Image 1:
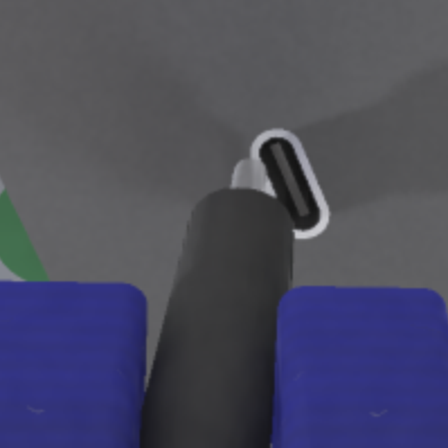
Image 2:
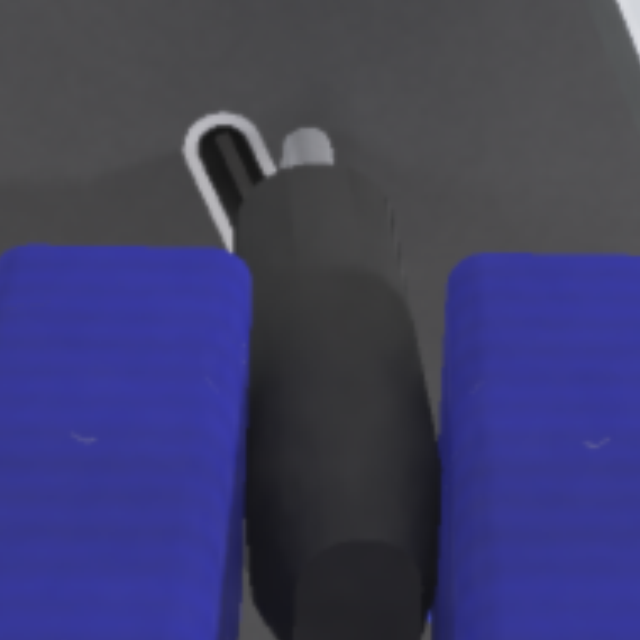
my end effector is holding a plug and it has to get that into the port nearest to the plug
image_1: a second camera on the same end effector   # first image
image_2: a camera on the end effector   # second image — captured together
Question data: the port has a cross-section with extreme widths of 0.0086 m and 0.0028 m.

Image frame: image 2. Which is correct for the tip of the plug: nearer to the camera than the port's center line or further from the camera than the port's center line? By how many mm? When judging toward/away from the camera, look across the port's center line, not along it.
nearer, 1.0 mm
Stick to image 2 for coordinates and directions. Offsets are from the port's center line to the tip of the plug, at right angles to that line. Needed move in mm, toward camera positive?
-1.0 mm
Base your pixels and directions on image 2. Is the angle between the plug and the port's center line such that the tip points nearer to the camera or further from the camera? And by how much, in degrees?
further, 2.7 degrees
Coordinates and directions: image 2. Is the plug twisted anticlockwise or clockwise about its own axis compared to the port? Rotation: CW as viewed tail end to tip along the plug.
clockwise
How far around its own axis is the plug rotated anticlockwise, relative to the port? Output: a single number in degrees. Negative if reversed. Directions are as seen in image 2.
-24.0
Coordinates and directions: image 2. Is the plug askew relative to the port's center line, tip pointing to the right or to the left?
left
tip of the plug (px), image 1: (249,204)
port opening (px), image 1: (290,184)
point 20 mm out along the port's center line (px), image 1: (296,308)
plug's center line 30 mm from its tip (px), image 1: (206,431)
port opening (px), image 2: (244,194)
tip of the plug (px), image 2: (304,199)
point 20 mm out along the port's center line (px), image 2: (221,394)
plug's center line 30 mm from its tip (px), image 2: (343,502)
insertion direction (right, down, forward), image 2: [-0.09, -0.29, 0.95]
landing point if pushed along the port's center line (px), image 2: (306,180)
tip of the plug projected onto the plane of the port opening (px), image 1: (249,193)
